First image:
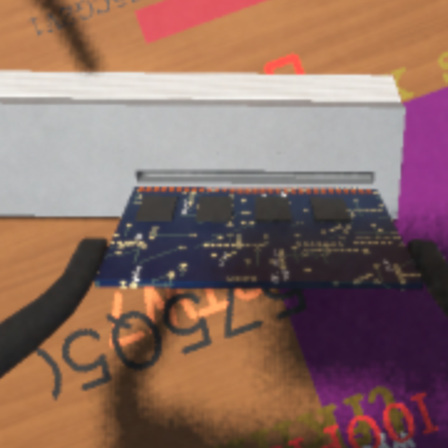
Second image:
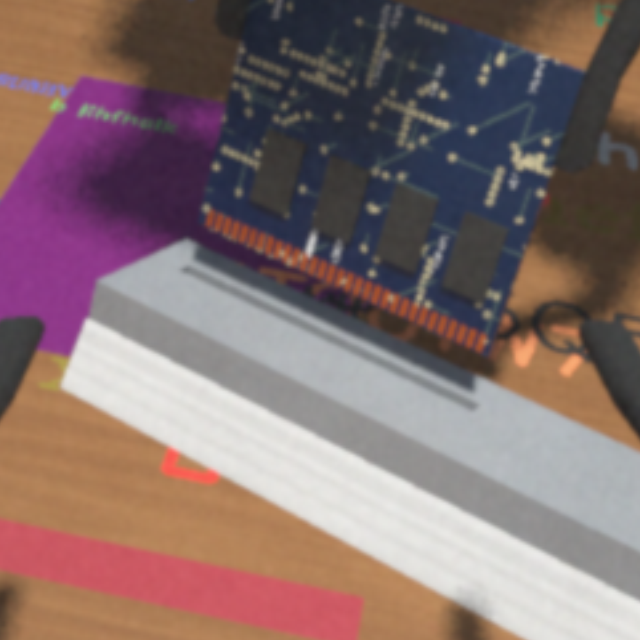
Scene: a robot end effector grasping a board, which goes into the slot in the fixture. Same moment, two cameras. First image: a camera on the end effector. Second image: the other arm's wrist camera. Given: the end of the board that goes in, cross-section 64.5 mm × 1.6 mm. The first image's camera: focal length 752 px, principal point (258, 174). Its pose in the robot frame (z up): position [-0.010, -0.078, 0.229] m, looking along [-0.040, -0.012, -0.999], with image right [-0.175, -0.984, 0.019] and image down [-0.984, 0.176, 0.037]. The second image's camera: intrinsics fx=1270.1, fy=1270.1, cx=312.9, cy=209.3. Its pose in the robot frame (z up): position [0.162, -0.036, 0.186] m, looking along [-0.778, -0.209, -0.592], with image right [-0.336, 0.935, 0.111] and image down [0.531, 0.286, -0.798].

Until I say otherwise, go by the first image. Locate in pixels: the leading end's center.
(256, 190)
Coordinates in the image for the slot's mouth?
(255, 177)
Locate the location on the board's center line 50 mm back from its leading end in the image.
(259, 272)
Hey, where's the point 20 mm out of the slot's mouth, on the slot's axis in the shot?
(256, 202)
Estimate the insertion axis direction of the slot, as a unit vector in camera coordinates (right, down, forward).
[-0.02, -0.31, 0.95]
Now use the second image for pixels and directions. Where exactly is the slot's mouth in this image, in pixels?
(323, 334)
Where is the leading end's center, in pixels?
(337, 286)
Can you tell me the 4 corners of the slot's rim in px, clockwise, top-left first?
(179, 270), (189, 265), (480, 404), (473, 411)
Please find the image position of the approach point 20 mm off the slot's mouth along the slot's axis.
(349, 244)
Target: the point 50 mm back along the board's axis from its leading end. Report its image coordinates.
(408, 41)
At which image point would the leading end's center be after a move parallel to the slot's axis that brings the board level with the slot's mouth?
(323, 334)
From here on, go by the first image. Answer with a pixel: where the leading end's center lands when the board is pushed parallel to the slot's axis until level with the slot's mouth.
(255, 177)
